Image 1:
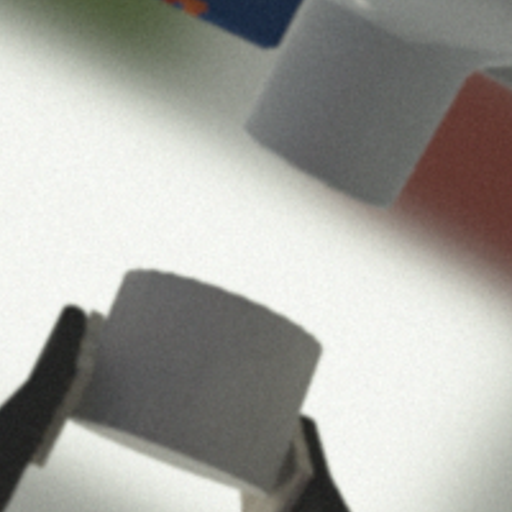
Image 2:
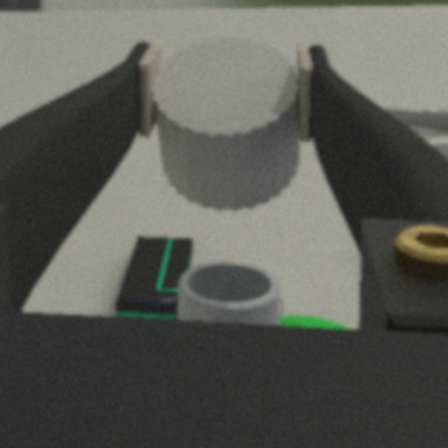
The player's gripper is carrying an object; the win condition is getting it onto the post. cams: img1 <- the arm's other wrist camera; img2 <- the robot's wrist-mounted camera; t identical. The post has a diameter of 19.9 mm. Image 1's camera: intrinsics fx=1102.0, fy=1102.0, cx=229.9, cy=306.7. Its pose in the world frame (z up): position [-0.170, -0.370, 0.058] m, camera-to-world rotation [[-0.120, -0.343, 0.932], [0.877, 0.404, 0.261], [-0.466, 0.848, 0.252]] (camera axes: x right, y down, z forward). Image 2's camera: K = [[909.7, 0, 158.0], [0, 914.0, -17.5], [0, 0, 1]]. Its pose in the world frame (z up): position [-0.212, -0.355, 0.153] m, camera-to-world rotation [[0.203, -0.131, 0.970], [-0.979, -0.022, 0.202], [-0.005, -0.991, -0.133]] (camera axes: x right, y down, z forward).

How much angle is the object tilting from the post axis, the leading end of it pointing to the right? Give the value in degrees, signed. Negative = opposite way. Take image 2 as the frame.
+3

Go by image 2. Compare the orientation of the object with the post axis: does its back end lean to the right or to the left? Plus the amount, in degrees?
3 deg left

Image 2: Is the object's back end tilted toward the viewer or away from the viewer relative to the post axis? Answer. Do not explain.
toward

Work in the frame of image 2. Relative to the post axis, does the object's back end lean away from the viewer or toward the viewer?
toward

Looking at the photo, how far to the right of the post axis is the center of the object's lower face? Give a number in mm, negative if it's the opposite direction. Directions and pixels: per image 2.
0

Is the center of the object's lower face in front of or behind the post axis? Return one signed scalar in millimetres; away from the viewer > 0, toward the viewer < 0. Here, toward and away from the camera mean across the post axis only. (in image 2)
+7

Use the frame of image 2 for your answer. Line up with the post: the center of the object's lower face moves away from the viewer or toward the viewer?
toward
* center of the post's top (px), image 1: (314, 168)
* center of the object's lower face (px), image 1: (223, 313)
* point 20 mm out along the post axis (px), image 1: (234, 313)
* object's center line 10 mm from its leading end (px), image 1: (195, 385)
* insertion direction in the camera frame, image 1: [0.47, -0.85, -0.25]
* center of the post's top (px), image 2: (229, 282)
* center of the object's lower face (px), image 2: (230, 157)
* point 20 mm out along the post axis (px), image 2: (229, 182)
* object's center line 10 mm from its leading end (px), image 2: (227, 120)
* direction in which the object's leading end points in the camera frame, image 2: [0.10, 0.81, 0.57]
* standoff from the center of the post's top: 23 mm
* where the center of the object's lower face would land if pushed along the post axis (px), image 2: (229, 265)
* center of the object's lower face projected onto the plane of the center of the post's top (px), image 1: (308, 157)

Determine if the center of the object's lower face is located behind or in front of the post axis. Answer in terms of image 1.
behind

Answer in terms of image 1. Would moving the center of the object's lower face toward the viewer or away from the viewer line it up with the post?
toward
